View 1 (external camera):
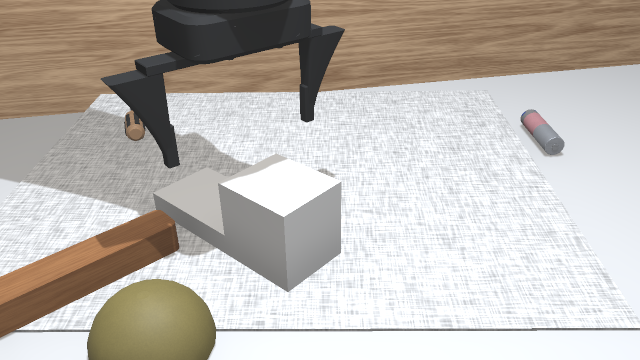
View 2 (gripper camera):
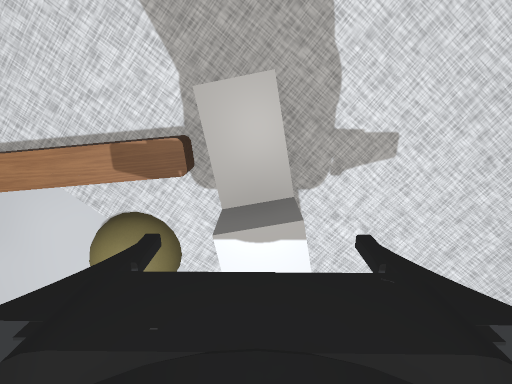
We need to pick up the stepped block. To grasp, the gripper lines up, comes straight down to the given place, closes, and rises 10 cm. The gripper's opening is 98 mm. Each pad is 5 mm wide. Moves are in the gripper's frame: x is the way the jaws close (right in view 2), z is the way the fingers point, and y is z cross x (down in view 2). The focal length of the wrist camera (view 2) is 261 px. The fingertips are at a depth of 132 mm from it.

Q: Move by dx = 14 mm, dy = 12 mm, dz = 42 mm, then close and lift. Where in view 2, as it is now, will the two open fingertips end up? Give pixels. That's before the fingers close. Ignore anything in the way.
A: (205, 226) and (351, 227)

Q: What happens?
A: It's held firmly, and lifts cleanly.
